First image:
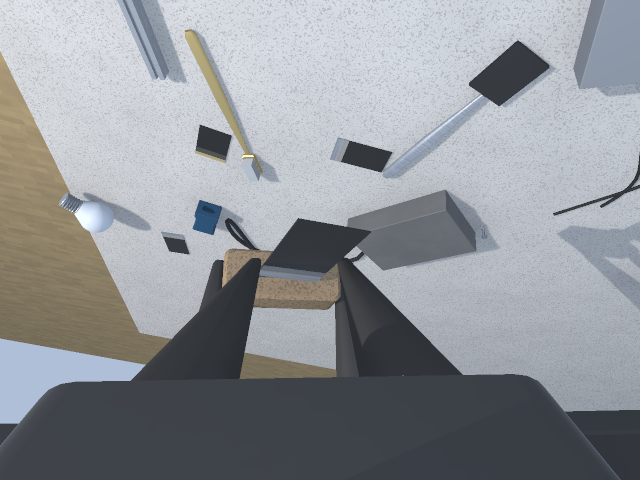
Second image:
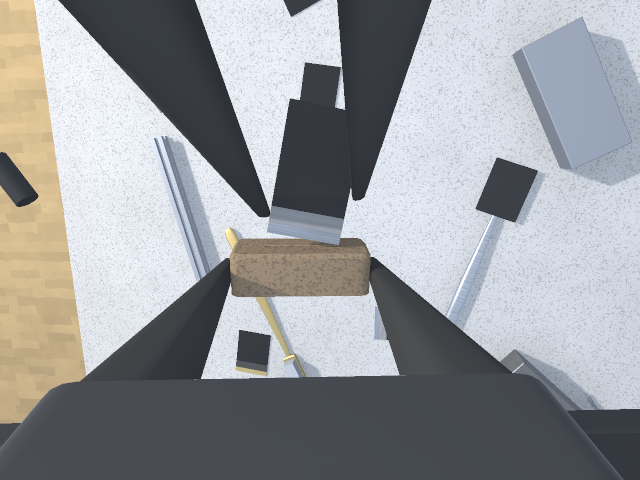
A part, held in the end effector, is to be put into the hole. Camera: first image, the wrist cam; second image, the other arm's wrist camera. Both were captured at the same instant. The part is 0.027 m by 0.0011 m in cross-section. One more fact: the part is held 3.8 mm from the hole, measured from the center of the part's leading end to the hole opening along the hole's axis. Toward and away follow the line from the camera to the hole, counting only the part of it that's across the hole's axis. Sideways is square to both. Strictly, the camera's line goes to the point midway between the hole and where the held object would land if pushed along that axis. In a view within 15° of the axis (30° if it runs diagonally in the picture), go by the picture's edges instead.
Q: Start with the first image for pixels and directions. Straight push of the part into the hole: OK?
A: No. Tilt the part's tail end 8° left and 8° toward the camera, pivoting on its tip. Shift the part 1.0 mm left and 2.1 mm away from the camera. Then slide it straight in.
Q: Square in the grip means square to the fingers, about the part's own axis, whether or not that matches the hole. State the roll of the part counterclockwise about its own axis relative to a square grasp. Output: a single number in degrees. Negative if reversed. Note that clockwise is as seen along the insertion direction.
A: 1
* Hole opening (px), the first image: (285, 275)
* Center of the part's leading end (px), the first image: (287, 277)
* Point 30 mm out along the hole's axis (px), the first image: (298, 248)
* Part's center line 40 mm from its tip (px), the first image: (326, 235)
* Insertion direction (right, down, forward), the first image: [-0.23, 0.40, 0.89]
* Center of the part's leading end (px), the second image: (303, 238)
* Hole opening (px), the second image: (302, 246)
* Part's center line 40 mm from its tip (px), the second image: (324, 129)
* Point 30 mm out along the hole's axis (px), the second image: (302, 166)
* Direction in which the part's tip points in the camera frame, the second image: [-0.19, 0.96, 0.23]
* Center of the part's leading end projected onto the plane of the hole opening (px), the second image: (303, 248)
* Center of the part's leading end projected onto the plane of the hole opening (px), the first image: (285, 280)
